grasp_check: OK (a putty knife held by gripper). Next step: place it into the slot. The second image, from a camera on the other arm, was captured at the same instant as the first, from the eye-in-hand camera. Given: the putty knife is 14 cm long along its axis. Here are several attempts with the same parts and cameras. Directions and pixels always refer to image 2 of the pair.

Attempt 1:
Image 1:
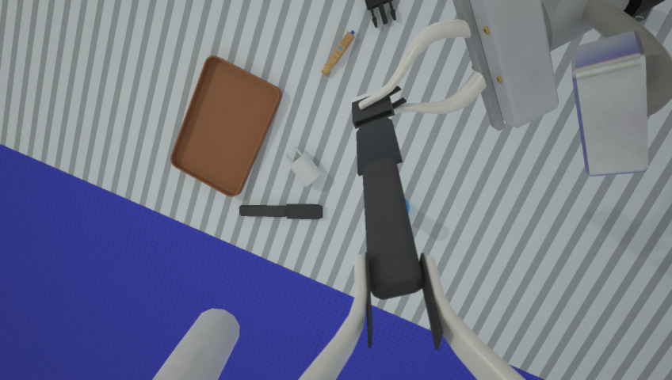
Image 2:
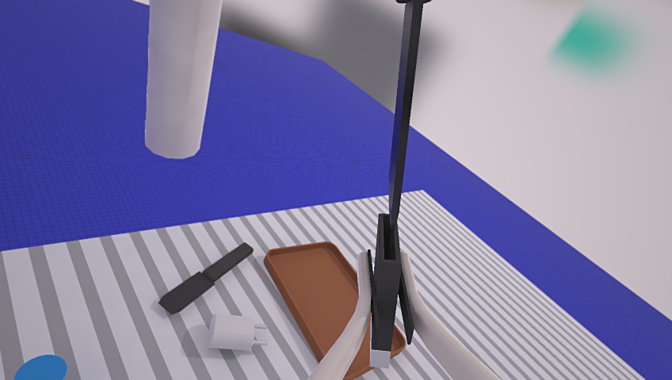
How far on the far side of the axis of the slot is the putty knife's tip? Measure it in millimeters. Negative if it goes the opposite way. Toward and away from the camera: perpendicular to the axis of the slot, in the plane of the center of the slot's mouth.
0.3

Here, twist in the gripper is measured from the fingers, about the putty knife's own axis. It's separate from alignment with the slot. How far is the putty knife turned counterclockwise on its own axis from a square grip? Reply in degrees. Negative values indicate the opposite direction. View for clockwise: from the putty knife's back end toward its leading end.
22

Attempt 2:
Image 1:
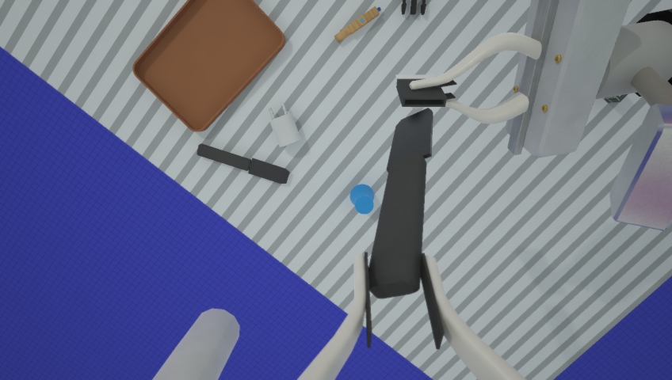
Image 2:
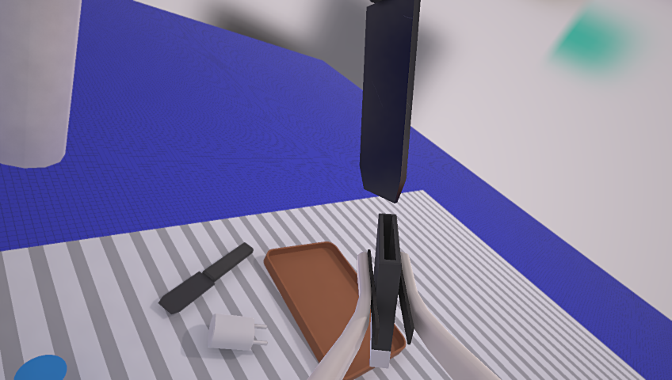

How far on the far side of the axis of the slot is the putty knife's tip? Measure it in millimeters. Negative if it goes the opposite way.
7.2

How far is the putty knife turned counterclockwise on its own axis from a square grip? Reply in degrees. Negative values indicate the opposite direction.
32

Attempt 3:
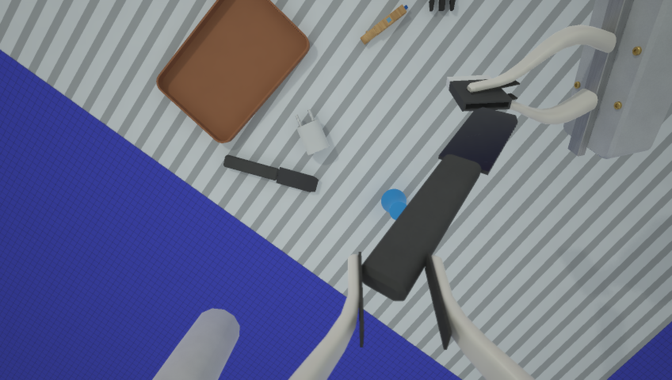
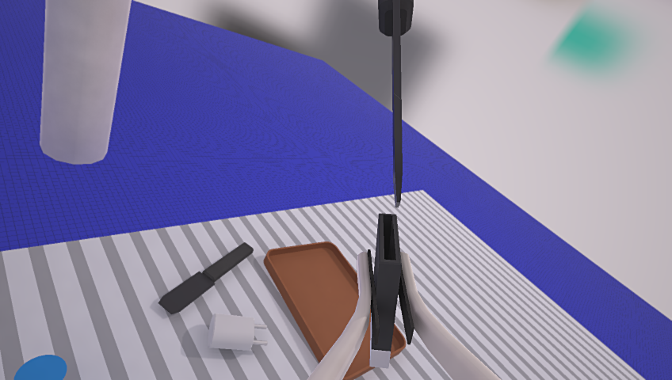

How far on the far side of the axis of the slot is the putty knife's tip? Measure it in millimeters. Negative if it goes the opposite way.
-2.3

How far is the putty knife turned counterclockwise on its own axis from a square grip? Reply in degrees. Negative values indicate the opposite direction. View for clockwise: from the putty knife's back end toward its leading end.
2

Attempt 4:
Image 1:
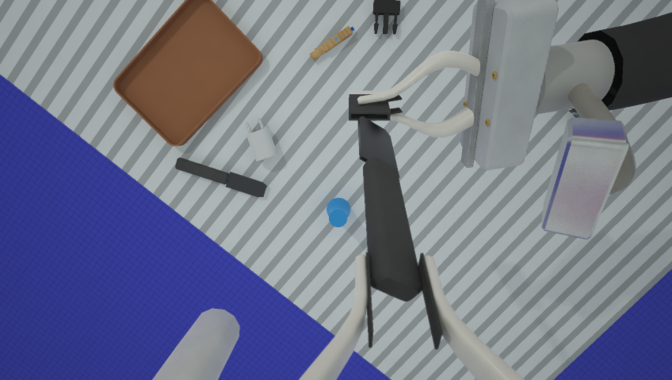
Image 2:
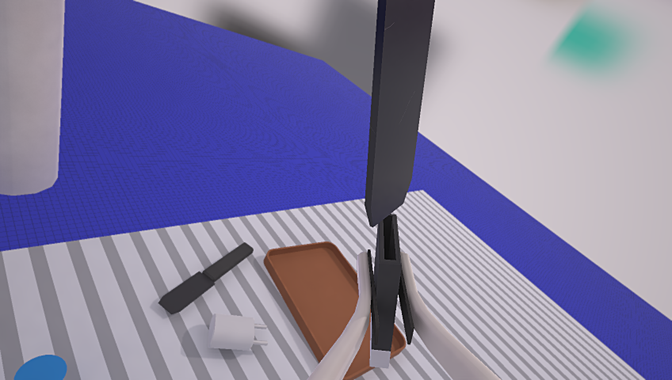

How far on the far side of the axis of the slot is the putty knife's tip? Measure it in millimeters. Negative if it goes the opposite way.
-2.5

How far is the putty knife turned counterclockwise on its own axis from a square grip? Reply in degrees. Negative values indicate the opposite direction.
-32

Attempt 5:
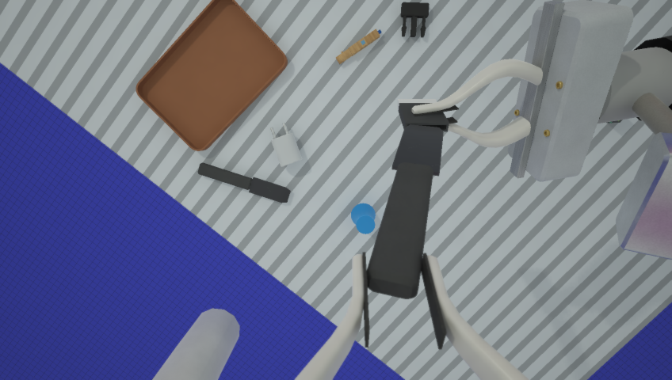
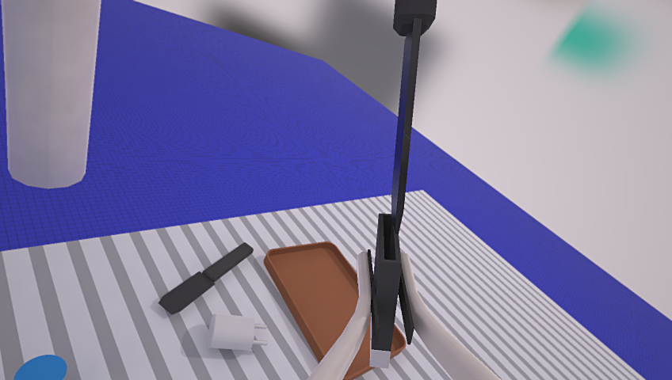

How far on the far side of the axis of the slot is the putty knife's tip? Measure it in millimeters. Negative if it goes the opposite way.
2.3

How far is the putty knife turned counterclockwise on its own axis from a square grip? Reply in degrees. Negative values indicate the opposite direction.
0
